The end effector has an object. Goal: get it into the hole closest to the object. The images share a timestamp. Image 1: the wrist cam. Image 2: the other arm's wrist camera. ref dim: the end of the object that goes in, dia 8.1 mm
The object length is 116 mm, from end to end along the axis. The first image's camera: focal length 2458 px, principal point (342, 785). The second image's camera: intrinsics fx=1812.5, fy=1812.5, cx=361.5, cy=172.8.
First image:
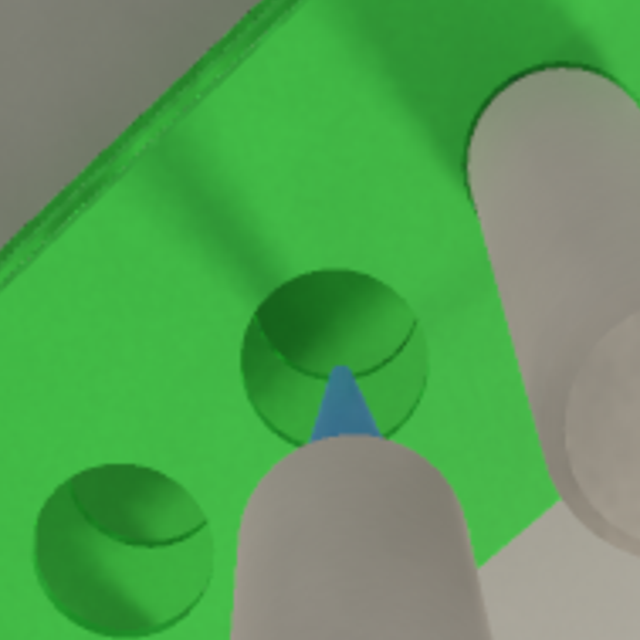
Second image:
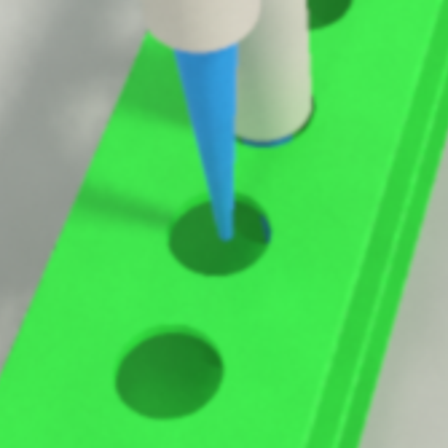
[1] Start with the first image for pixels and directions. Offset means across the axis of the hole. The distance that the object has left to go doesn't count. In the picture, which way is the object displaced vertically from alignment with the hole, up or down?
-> Down
